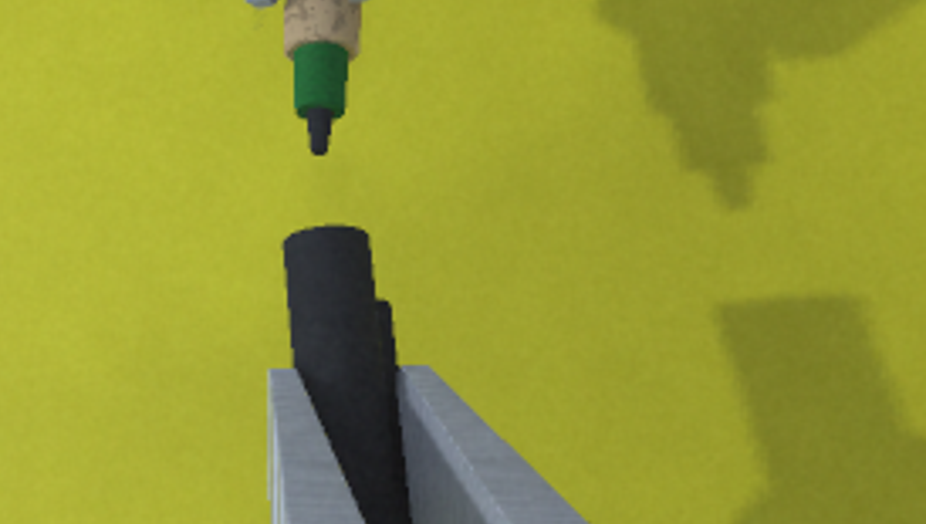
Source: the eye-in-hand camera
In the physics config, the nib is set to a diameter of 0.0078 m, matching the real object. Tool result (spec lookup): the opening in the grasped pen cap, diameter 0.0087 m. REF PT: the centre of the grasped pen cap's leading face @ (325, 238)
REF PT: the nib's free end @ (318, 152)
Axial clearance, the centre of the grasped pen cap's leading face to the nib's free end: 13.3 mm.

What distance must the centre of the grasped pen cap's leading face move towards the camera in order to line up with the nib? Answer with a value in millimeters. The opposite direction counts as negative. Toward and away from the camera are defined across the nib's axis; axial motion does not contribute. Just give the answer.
-1.4

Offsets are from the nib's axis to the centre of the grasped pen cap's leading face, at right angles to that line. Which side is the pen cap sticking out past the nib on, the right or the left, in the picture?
right

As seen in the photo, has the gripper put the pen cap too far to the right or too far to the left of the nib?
It has put it too far to the right.
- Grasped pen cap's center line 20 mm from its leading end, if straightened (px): (322, 381)
